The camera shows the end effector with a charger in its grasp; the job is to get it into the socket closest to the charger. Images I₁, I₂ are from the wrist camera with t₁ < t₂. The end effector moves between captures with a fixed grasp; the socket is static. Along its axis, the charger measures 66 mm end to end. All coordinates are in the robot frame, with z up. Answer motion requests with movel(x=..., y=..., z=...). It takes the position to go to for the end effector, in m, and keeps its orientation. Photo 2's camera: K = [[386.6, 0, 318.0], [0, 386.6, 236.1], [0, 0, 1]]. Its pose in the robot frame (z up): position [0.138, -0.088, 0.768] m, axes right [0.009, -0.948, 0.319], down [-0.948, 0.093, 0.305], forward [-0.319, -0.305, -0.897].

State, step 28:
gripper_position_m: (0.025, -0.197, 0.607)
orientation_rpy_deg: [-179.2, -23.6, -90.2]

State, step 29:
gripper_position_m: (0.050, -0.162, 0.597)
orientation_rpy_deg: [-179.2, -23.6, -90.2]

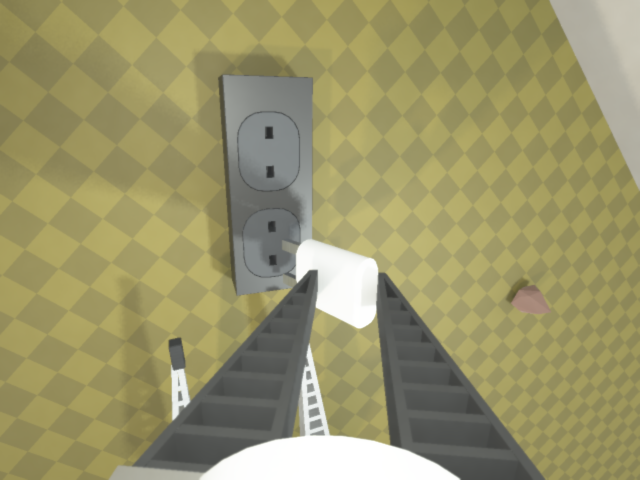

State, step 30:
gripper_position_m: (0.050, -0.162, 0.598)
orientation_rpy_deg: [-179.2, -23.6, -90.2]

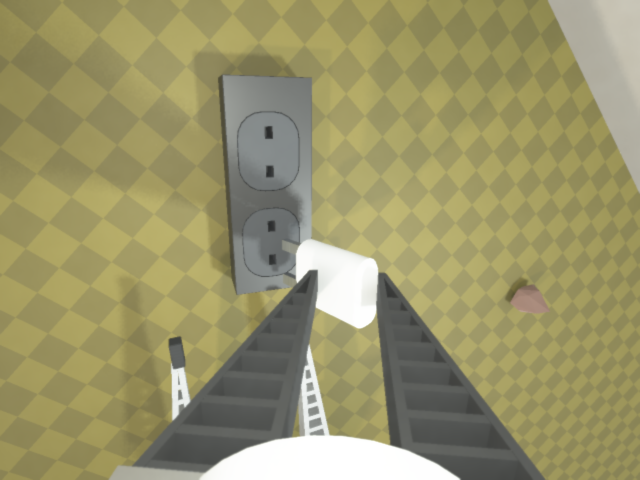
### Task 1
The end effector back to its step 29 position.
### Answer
movel(x=0.050, y=-0.162, z=0.597)
